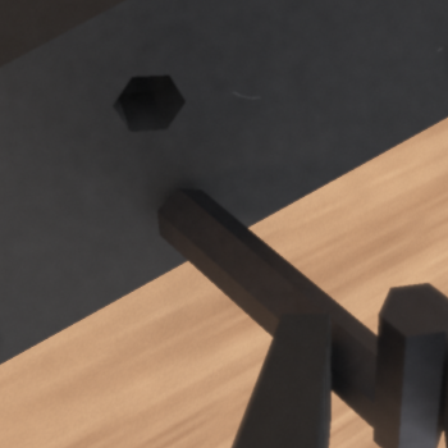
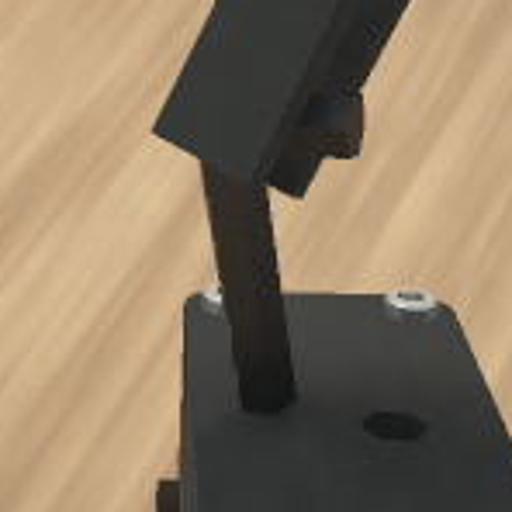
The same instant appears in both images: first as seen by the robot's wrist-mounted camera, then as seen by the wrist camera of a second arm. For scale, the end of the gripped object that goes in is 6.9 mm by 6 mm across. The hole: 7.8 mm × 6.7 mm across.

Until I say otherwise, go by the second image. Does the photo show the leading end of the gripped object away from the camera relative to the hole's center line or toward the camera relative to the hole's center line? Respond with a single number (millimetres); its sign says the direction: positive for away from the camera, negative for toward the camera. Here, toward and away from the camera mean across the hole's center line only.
2
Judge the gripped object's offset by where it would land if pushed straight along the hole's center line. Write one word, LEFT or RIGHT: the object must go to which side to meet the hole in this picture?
RIGHT
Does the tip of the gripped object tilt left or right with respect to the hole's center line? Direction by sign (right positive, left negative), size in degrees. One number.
8
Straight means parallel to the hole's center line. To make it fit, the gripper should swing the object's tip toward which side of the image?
Left
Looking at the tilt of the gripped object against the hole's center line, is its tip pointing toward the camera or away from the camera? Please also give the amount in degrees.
away, 21 deg
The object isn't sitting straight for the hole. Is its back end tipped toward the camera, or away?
Toward
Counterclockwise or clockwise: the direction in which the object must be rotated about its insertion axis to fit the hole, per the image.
counterclockwise
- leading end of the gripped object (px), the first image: [178, 210]
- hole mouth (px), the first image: [149, 103]
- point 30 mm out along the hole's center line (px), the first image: [216, 280]
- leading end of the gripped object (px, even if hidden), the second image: [267, 397]
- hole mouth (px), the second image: [395, 426]
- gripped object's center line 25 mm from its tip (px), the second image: [239, 217]
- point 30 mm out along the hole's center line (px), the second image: [413, 155]
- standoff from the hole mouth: 1 mm
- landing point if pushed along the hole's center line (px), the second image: [266, 407]
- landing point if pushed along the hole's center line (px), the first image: [176, 204]
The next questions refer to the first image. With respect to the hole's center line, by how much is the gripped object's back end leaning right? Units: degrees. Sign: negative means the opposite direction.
21
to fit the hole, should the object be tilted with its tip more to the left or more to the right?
right
